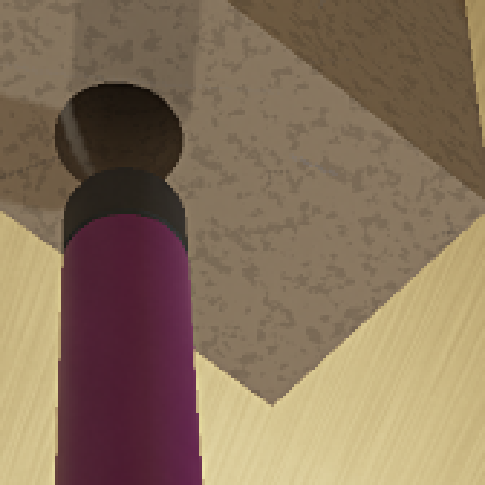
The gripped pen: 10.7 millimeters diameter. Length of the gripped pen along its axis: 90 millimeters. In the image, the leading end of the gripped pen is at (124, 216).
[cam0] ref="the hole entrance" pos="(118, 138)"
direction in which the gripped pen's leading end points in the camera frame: [0.01, -0.43, 0.90]
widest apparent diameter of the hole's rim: 129 px
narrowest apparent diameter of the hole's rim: 111 px
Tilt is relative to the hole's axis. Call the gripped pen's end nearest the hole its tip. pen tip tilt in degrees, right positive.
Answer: -4
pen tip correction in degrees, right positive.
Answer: 4
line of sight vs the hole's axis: 30°
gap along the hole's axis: 6.9 mm
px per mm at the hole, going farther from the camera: 9.7
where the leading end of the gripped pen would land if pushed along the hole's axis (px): (129, 175)
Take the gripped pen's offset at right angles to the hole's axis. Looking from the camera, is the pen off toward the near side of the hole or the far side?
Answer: Far side
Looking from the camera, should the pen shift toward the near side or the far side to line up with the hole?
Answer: Near side
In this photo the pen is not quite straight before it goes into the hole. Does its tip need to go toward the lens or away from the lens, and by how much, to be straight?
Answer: Toward the lens, 3°
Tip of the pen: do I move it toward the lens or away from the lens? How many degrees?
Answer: Toward the lens, 3°
